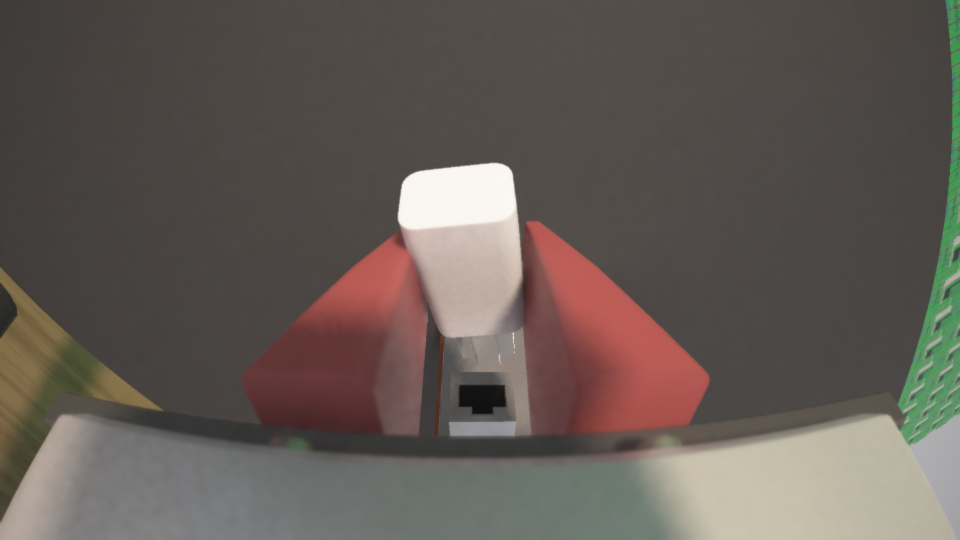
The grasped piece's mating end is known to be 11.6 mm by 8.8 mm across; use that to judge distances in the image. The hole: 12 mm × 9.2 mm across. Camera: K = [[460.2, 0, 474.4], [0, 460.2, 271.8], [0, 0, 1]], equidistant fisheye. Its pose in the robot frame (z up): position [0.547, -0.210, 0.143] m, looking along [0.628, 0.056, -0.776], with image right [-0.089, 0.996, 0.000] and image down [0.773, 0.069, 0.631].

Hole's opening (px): x=482, y=395
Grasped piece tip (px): x=488, y=343
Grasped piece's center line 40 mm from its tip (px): x=462, y=225
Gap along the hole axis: 20.2 mm
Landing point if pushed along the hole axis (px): x=486, y=396
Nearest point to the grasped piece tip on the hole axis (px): x=483, y=343
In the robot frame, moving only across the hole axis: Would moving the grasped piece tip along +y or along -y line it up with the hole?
-y
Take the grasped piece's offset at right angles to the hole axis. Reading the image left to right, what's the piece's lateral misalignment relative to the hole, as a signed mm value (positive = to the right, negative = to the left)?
+1.1 mm
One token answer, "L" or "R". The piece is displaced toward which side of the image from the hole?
R
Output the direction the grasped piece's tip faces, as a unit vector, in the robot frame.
[0.94, 0.21, -0.26]
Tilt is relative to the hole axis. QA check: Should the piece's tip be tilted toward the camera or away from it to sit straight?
The tip should be tilted 15° toward the camera.
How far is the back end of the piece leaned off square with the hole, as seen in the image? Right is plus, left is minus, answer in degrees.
-6°
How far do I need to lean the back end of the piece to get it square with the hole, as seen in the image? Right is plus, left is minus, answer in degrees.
6°
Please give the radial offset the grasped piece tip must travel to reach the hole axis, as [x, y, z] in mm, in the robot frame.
[0.1, -1.1, -0.1]
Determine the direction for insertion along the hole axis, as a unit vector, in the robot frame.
[1.00, 0.09, 0.00]
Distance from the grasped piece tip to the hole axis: 1.1 mm
